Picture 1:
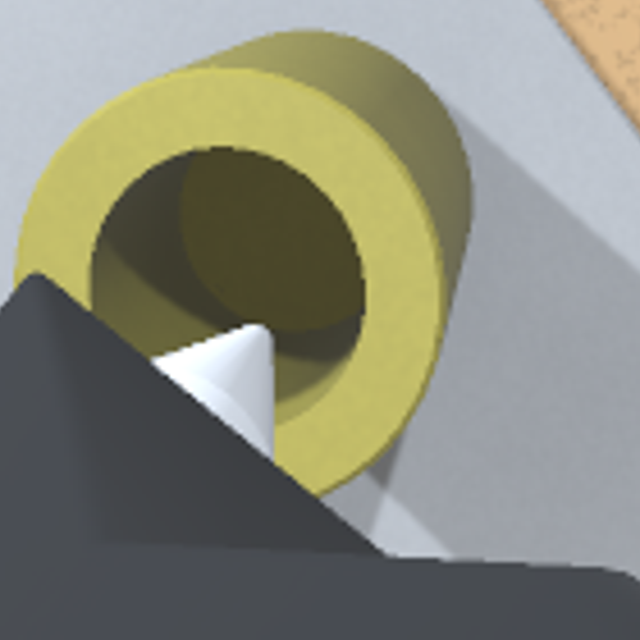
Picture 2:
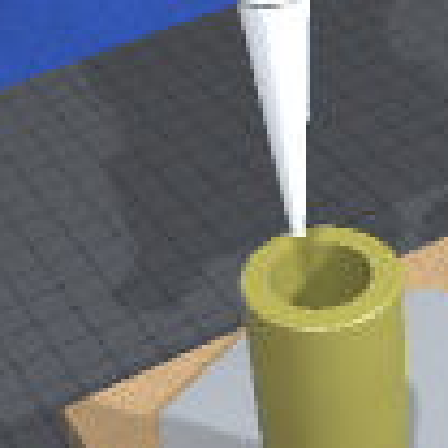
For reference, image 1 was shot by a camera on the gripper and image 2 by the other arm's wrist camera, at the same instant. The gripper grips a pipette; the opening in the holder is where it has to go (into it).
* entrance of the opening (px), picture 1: (225, 289)
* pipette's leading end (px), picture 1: (254, 343)
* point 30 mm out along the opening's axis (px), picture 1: (158, 366)
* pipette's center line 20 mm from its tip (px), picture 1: (215, 402)
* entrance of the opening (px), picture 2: (320, 275)
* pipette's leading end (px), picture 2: (297, 233)
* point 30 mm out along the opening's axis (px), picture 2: (306, 119)
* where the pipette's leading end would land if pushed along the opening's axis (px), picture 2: (301, 271)
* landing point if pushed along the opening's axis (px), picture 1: (268, 324)
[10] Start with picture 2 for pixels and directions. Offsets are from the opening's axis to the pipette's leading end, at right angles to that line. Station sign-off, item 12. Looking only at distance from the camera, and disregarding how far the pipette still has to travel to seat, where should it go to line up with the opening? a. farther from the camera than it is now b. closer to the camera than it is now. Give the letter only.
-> b
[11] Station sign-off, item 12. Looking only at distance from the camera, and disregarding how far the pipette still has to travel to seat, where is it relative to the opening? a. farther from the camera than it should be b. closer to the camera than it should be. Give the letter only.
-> a
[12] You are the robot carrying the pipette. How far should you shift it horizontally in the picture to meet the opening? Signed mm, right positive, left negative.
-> +3.0 mm
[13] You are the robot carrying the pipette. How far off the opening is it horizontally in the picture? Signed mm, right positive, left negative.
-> -3.0 mm
